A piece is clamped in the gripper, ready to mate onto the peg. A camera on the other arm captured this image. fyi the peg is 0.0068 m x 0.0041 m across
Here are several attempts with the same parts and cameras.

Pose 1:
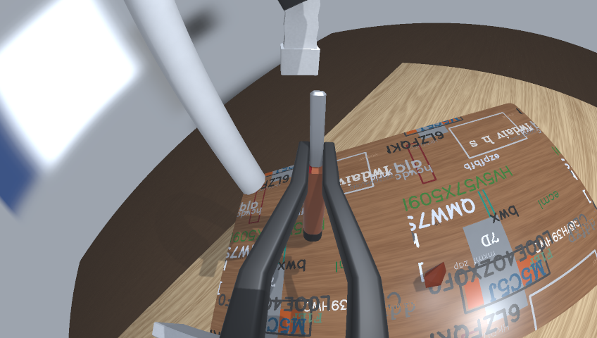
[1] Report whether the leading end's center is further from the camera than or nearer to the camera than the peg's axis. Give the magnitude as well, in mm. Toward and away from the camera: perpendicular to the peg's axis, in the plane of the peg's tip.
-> Further, 1.3 mm
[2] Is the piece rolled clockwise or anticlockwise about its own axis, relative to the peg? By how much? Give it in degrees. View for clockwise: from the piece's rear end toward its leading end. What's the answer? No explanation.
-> Anticlockwise, 10°
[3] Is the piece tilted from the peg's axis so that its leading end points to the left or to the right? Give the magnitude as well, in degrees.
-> Left, 3°
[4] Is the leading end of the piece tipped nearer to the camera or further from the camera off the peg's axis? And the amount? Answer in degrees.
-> Further, 1°

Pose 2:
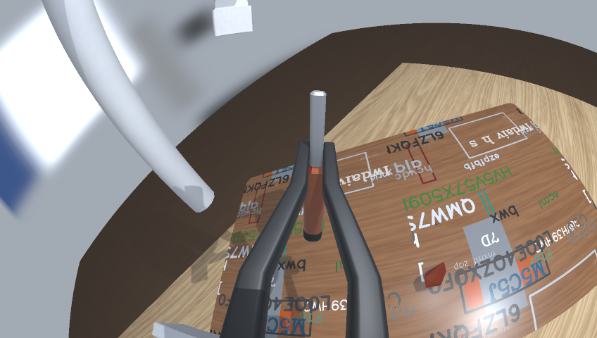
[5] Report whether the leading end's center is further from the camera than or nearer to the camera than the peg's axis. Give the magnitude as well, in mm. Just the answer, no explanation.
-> Further, 5.2 mm
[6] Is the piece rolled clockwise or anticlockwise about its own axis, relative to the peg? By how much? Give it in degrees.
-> Anticlockwise, 27°
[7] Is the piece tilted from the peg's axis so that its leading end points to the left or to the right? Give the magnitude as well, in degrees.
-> Left, 1°
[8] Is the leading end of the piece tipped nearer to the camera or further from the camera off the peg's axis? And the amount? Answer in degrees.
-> Nearer, 5°

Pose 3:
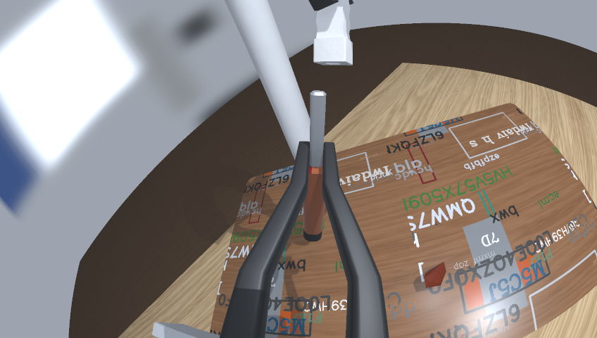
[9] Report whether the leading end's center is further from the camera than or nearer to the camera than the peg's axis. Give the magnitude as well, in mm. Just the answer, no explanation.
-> Further, 8.9 mm
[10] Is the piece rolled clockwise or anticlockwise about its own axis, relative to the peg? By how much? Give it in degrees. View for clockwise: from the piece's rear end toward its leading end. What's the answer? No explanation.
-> Clockwise, 24°
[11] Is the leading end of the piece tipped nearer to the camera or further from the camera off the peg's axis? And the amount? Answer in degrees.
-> Nearer, 21°

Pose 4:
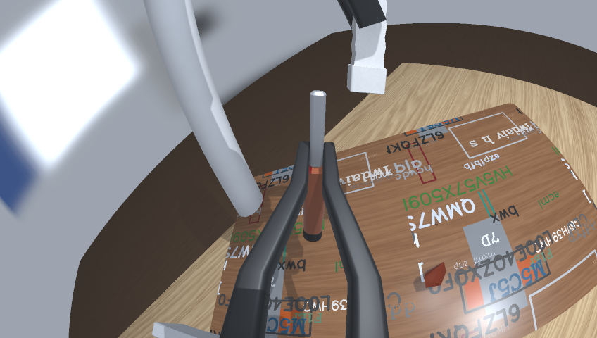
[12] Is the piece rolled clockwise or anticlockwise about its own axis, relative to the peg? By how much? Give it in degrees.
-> 0°
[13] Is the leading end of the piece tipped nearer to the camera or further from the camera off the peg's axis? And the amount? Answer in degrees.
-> Nearer, 12°
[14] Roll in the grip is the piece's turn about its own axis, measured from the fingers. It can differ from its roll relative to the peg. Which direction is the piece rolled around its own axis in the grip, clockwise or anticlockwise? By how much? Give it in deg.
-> 0°
